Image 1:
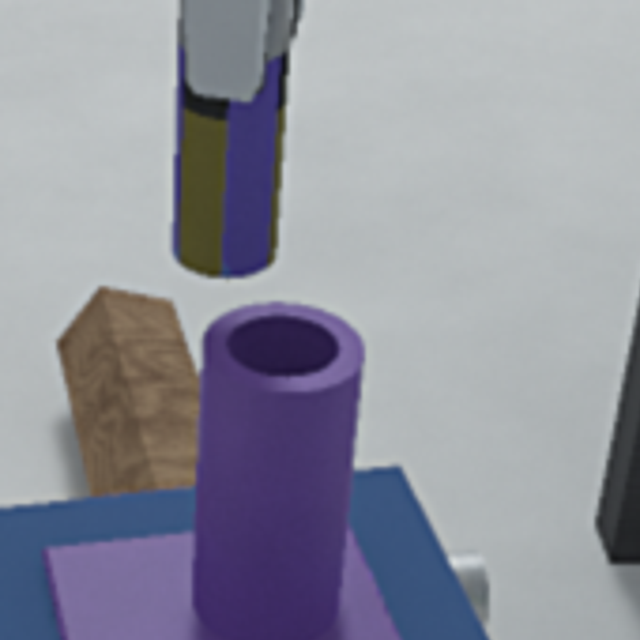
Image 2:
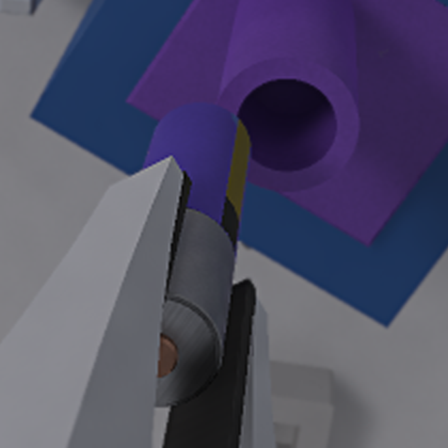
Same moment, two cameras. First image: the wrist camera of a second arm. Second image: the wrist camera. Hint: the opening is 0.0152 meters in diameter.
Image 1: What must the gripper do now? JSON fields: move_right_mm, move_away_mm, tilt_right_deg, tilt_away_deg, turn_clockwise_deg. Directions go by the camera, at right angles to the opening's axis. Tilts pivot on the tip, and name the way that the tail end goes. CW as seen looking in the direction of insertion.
{"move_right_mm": 8.6, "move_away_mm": -8.3, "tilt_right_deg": 0, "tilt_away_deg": 0, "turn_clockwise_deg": 0}
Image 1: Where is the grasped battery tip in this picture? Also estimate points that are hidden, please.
x=224, y=253
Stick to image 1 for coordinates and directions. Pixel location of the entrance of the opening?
x=283, y=345
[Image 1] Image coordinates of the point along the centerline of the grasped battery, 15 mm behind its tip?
x=228, y=155
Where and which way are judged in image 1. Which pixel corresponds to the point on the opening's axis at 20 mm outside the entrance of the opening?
x=292, y=214
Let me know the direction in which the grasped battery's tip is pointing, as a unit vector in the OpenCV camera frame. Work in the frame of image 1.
[0.00, 0.83, 0.56]
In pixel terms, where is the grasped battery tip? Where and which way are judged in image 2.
x=201, y=147
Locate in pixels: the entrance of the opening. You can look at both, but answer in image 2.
x=286, y=125
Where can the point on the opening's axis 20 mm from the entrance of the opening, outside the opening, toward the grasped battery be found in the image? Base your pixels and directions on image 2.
x=281, y=187
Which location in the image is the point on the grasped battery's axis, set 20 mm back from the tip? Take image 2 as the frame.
x=186, y=215
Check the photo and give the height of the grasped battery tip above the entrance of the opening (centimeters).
0.9 cm
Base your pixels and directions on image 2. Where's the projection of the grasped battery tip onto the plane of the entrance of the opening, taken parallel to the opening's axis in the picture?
x=207, y=121
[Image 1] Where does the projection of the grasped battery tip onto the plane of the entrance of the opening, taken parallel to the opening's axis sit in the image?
x=221, y=308
